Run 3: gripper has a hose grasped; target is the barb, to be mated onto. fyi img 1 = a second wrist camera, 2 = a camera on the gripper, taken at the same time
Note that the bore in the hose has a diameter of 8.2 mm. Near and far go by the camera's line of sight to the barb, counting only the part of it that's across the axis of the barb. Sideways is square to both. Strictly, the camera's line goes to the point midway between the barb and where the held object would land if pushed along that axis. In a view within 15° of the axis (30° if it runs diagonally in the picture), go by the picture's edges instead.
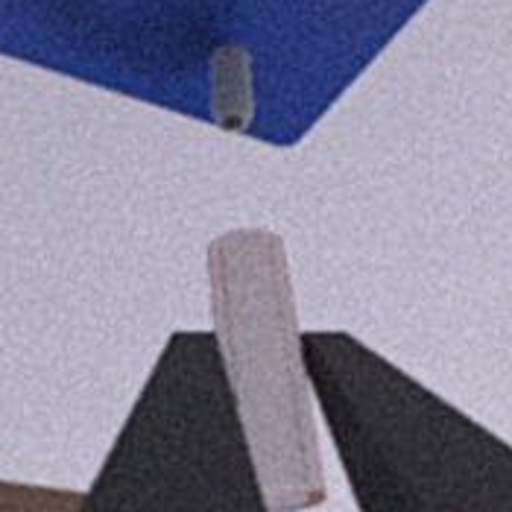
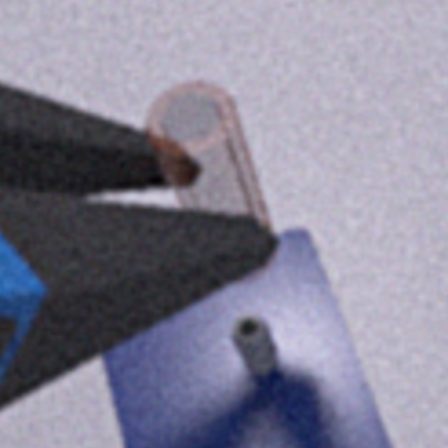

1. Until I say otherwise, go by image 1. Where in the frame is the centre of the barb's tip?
(232, 122)
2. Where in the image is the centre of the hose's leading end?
(245, 247)
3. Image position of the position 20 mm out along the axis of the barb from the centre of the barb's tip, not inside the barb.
(236, 212)
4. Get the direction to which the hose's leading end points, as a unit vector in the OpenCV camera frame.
[-0.02, -0.75, 0.66]
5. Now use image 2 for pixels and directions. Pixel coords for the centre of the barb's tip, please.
(247, 326)
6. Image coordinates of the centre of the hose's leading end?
(242, 253)
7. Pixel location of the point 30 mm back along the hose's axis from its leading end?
(204, 152)
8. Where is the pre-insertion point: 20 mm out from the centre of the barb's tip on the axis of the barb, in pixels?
(229, 286)
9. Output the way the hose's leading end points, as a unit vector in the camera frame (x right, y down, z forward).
[0.14, 0.53, 0.84]
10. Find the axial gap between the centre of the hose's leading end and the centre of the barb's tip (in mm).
23 mm
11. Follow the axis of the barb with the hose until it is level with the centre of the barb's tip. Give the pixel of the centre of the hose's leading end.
(261, 303)
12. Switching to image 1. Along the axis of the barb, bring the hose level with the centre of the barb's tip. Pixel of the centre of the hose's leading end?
(239, 140)
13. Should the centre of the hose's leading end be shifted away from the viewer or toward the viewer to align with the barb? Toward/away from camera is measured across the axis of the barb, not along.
Toward
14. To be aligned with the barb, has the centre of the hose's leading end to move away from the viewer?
No
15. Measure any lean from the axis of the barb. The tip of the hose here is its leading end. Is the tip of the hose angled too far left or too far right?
Too far left
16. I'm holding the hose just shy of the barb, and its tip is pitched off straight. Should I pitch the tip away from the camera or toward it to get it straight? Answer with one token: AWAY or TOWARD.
AWAY
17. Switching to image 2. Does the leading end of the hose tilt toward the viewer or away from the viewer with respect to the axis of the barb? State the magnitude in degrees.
Toward, 5 degrees
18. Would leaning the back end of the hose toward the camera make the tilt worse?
No
